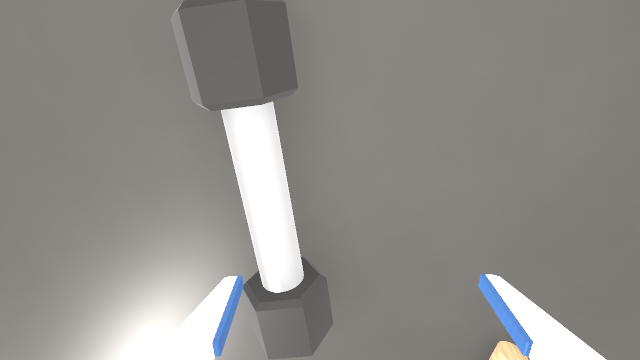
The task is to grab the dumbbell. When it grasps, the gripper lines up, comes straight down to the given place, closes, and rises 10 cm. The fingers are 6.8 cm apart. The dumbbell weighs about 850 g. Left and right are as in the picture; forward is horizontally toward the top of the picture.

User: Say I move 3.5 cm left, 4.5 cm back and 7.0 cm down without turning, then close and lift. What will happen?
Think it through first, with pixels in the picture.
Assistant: Open fingertips: (215, 262) and (341, 261)
Their height above the table: 2.7 cm
Way in: clear.
The fingers overlap it by 0.6 cm from their tips.
They meet a corner or a slope.
That's too steep for friction to hold.
Answer: It slips out of the fingers as they lift.
